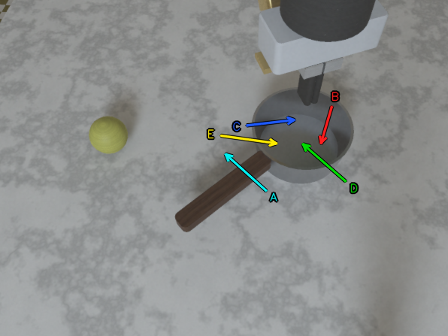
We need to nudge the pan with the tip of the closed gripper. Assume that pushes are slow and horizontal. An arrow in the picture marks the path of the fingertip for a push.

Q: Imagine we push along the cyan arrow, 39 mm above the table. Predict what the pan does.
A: It slides, and turns clockwise by about 30° (seen from above).
